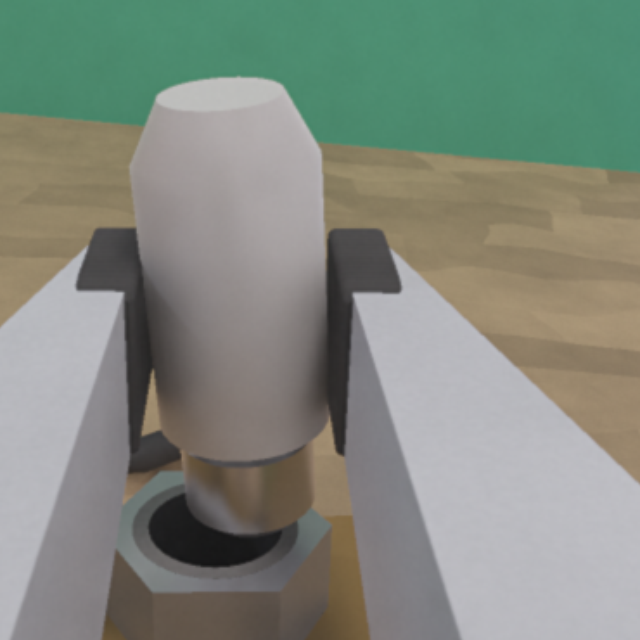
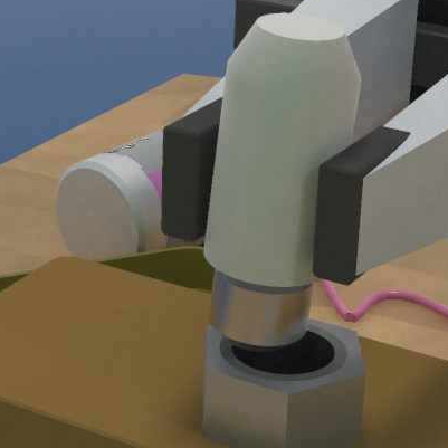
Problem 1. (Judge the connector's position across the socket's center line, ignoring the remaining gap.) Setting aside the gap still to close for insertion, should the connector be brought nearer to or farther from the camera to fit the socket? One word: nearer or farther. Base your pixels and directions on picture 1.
nearer
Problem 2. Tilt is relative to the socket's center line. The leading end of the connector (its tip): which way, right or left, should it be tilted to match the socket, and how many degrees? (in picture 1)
Left, 4°
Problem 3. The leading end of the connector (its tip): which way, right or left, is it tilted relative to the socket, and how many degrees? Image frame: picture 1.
Right, 4°
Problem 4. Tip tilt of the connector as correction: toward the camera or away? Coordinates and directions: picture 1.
As correction, the tip should be tilted 2° toward the camera.
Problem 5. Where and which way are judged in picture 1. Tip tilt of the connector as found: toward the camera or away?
As found, the tip is tilted 2° away from the camera.
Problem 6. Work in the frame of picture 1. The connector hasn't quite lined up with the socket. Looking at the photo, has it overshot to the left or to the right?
It has overshot to the right.
